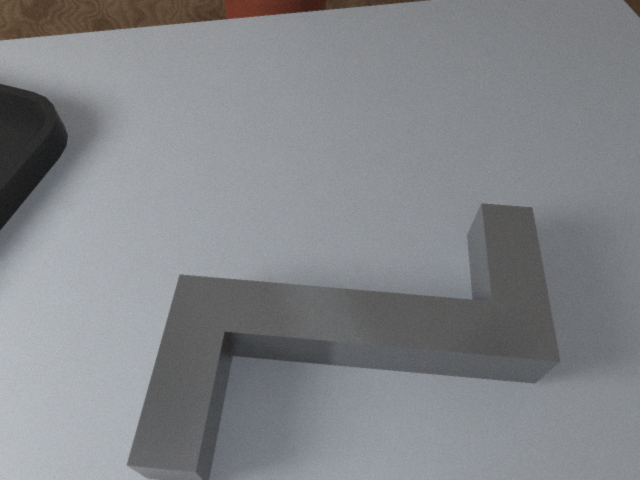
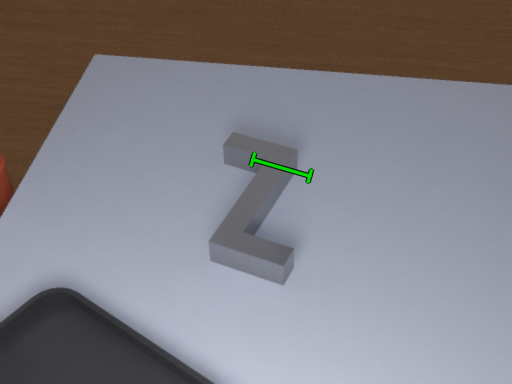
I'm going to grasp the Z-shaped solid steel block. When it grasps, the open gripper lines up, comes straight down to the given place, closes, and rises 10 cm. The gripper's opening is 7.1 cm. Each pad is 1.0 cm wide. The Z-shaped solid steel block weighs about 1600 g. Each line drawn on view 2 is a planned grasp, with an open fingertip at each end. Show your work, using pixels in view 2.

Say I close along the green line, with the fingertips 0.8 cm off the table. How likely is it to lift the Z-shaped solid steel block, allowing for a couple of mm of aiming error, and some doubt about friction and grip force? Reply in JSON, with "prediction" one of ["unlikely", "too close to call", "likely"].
Open fingertips: [252, 159] and [309, 176]
Way in: a finger hits the Z-shaped solid steel block at [249, 147].
Answer: {"prediction": "unlikely"}
